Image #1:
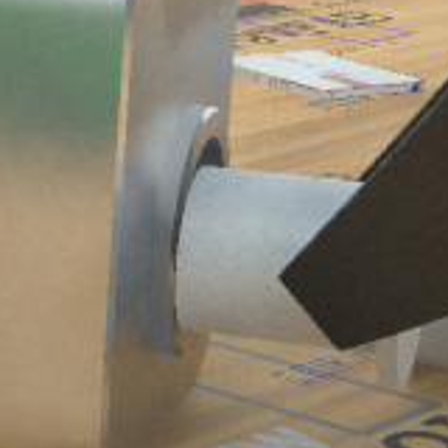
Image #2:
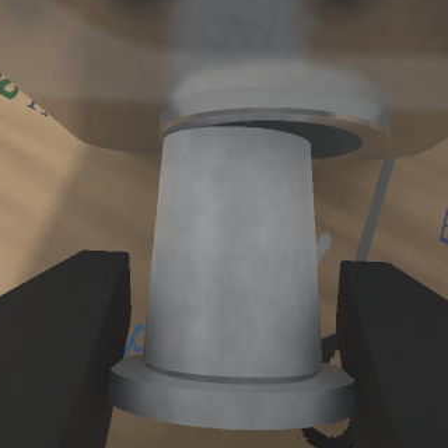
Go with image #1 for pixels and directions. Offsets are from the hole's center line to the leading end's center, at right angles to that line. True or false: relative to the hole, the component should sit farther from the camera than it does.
True

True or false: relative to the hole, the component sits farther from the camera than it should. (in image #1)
False

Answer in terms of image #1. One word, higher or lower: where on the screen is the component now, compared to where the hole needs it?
lower

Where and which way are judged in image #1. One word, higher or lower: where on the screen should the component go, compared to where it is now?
higher

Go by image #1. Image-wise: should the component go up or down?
Up
